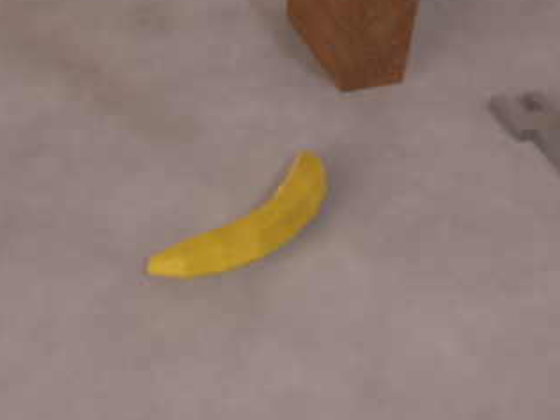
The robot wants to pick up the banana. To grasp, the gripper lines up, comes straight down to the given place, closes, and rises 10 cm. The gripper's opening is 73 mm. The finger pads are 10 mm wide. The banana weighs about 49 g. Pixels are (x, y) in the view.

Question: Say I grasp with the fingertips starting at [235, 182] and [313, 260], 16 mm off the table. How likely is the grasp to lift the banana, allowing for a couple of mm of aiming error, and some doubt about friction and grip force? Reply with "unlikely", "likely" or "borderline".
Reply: borderline
